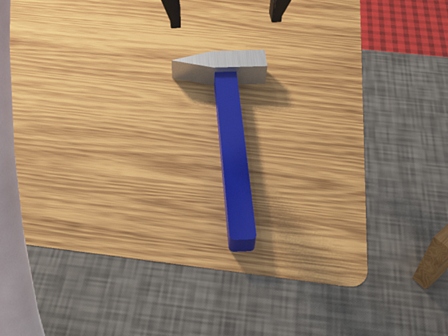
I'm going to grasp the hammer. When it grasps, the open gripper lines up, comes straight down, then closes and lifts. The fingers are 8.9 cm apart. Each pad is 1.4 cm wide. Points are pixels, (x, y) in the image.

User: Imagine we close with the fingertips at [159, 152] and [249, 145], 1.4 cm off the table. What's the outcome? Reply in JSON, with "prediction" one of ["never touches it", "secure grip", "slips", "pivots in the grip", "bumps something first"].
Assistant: {"prediction": "pivots in the grip"}
